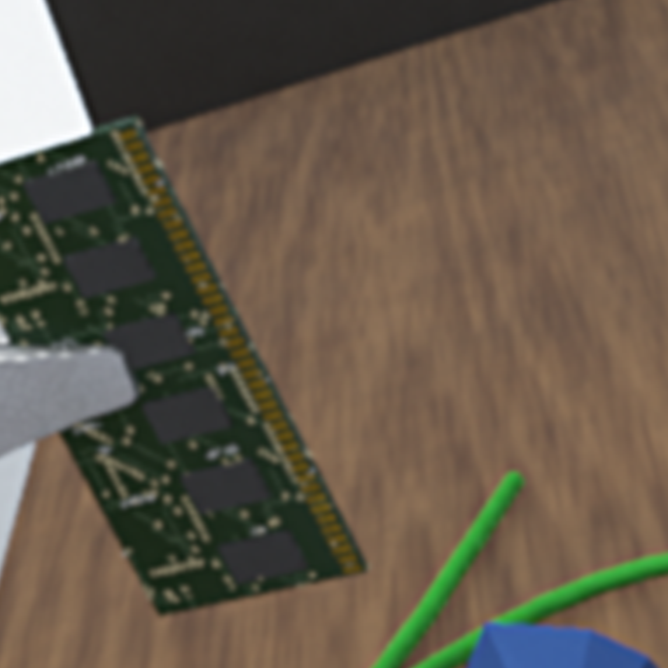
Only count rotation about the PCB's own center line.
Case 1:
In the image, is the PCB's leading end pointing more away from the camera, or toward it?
toward
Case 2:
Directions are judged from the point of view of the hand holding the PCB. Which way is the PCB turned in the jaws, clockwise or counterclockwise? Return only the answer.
clockwise
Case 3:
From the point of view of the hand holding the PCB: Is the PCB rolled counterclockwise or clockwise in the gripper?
clockwise
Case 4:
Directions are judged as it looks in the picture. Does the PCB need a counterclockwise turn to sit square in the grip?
no
